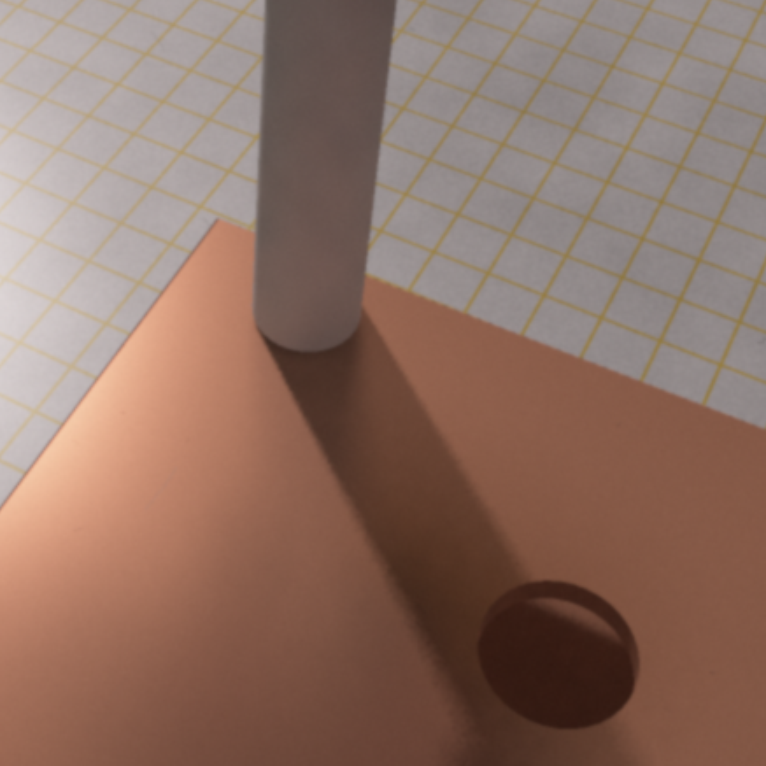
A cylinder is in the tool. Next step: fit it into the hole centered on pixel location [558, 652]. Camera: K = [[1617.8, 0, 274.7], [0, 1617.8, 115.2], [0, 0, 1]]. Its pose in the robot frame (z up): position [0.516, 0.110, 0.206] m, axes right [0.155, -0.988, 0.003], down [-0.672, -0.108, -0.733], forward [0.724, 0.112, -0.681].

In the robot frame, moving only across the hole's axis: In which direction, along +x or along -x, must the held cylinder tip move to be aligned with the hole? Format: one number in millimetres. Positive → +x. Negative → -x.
-32.6
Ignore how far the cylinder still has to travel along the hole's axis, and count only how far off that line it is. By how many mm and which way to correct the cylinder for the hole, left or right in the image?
25.4 mm right
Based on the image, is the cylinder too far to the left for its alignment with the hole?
Yes
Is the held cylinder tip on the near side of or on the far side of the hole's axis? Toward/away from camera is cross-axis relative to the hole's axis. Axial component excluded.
far side
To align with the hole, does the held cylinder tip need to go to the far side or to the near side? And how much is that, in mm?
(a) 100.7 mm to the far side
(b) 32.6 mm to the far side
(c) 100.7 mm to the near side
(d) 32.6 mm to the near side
d
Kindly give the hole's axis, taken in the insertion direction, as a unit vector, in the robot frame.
[0.00, 0.00, -1.00]
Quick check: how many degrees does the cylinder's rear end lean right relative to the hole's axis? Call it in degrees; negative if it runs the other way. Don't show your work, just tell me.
2
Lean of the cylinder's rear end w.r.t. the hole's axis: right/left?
right
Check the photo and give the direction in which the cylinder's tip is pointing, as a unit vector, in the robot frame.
[0.00, 0.04, -1.00]
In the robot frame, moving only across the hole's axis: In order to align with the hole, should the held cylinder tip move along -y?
yes
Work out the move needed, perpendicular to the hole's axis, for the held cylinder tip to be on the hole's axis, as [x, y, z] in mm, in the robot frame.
[-32.6, -25.3, 0.0]
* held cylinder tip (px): [306, 308]
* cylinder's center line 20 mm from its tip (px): [317, 163]
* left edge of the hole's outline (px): [477, 640]
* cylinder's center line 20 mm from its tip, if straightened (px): [310, 162]
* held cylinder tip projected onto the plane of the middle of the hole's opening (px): [306, 310]
